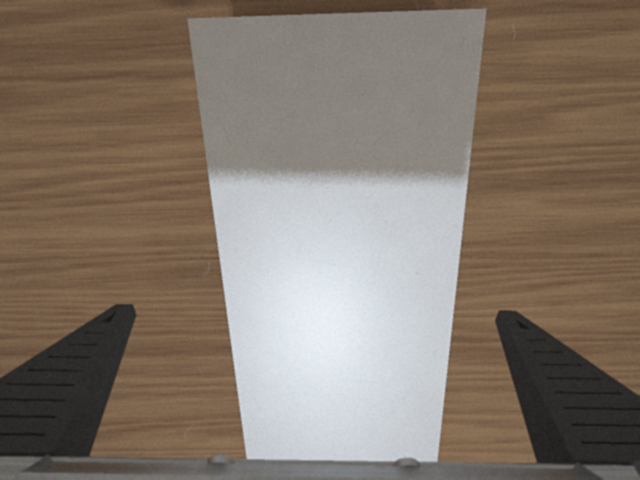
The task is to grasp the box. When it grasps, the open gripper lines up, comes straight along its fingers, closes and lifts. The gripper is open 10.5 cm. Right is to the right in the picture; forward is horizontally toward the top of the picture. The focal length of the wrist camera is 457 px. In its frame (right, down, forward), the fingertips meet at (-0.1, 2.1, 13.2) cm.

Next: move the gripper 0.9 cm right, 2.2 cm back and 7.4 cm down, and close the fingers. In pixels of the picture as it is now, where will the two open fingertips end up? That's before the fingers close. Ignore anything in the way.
(222, 260) and (451, 263)

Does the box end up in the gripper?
Yes.

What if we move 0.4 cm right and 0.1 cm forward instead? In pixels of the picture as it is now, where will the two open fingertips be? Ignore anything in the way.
(147, 307) and (510, 313)

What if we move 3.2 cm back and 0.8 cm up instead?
(143, 413) and (488, 418)

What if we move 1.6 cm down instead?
(153, 282) and (479, 287)

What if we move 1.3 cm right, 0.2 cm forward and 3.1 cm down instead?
(202, 254) and (502, 259)

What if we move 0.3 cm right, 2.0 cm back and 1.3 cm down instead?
(170, 337) and (483, 342)

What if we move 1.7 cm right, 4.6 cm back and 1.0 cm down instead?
(215, 404) and (513, 409)

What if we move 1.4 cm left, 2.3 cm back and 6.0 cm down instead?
(163, 278) and (407, 282)
